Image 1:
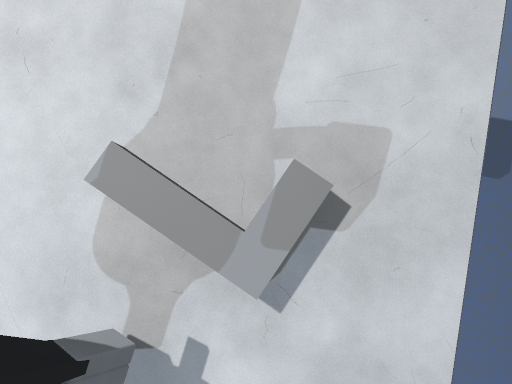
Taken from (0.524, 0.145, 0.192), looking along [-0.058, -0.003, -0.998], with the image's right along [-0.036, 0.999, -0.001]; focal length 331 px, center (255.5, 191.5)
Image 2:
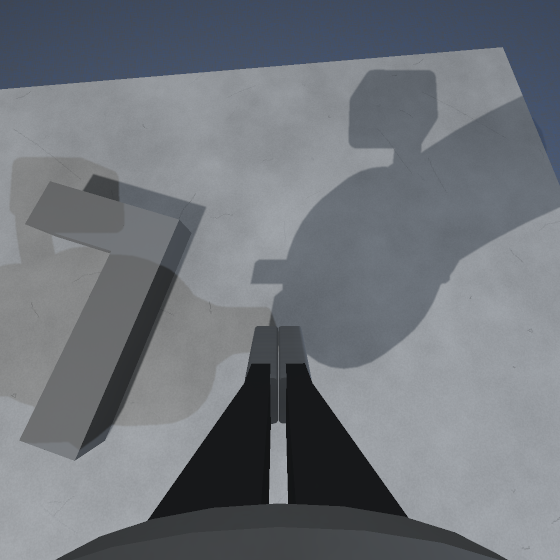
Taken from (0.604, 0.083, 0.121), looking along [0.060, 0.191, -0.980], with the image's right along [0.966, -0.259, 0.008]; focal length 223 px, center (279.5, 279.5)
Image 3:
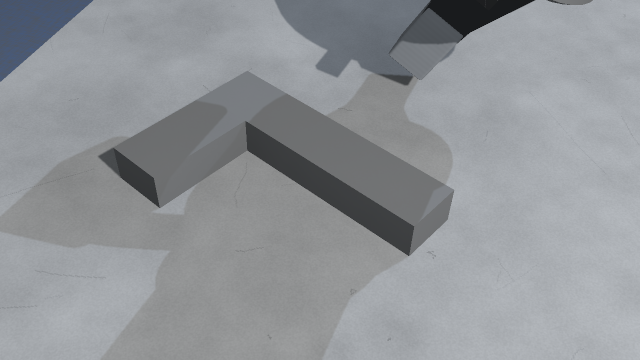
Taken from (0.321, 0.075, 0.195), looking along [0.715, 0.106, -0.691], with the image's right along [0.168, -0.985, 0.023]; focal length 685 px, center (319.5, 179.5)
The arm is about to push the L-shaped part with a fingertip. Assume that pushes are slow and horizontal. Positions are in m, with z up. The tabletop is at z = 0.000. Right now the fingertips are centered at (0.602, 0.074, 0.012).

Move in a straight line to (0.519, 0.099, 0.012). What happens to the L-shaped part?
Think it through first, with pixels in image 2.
The push goes from (278, 344) to (93, 339).
In image 2, it goes mostly left.
The center of mass is at (111, 288). Projected to the push's height, it's at (104, 287).
The push's line passes below the center of mass.
Pushing left, below the center of mass, turns it clockwise.
Answer: It slides, and turns clockwise by about 25° (seen from above).

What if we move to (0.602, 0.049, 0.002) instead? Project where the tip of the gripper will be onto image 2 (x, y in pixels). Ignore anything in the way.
(291, 393)

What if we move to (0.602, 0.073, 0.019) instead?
(278, 348)

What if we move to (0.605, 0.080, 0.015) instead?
(280, 332)

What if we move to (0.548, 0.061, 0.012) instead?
(168, 408)

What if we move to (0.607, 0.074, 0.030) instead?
(291, 344)
